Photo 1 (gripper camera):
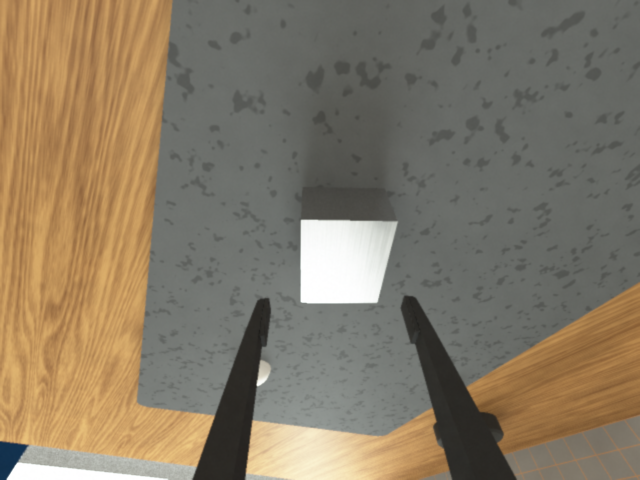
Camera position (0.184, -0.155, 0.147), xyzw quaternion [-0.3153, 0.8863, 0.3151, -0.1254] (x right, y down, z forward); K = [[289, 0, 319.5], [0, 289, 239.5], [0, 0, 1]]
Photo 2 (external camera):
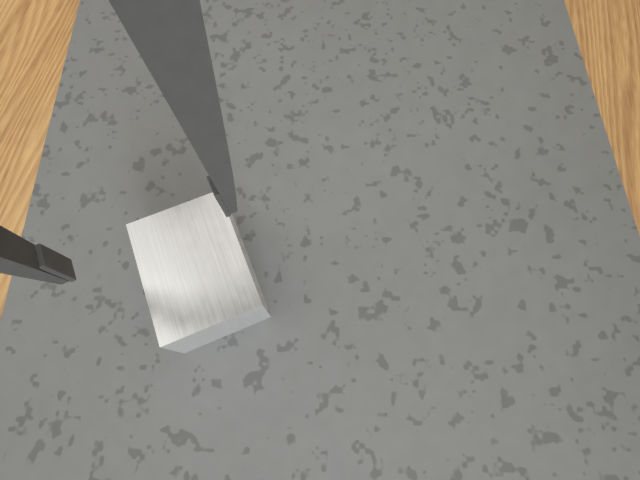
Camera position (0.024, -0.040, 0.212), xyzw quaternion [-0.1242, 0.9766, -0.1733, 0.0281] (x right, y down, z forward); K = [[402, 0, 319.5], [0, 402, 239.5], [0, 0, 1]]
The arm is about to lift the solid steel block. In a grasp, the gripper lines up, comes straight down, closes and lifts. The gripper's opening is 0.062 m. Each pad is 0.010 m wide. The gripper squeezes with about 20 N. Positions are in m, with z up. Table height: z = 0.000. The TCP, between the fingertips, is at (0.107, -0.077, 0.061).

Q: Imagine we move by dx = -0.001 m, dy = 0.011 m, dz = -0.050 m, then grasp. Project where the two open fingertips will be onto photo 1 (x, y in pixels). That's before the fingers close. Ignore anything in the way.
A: (271, 248) and (370, 246)

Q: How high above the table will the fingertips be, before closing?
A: 0.011 m

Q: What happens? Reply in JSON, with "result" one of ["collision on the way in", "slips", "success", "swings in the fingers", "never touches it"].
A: {"result": "collision on the way in"}

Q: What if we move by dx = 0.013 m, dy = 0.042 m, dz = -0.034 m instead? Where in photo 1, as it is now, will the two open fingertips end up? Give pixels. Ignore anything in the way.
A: (220, 284) and (322, 283)

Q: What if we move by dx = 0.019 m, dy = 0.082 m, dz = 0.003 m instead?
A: (161, 367) and (270, 365)

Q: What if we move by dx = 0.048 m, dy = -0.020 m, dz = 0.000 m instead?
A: (190, 225) and (360, 223)

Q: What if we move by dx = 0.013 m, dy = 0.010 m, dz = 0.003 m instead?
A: (233, 308) and (369, 306)

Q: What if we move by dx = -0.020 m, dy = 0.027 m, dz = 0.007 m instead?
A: (272, 354) and (390, 351)
